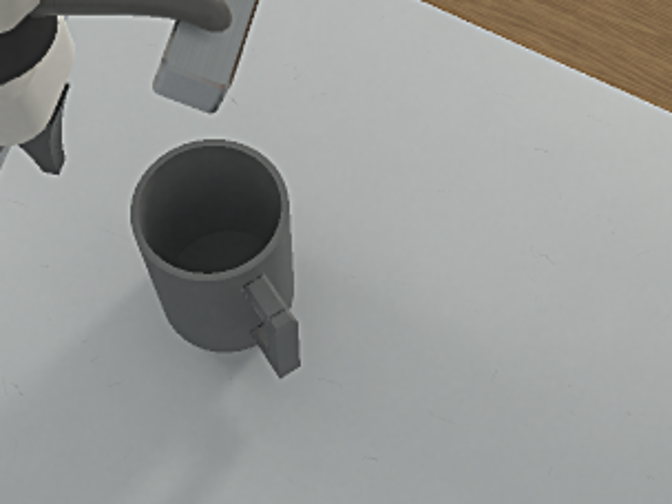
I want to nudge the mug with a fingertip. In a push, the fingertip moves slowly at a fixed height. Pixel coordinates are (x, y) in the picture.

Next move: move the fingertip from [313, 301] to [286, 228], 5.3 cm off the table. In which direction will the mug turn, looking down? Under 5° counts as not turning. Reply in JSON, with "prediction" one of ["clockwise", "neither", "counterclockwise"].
{"prediction": "counterclockwise"}
